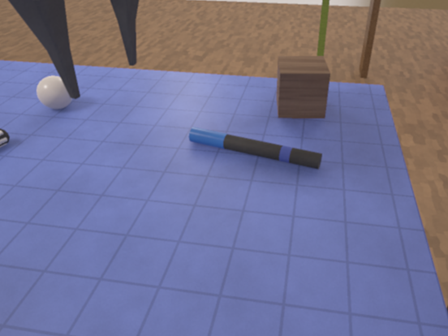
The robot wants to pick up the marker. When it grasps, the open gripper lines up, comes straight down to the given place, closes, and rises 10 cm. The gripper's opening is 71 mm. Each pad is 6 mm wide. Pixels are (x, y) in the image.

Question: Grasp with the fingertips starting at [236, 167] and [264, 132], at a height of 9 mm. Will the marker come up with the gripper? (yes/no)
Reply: yes
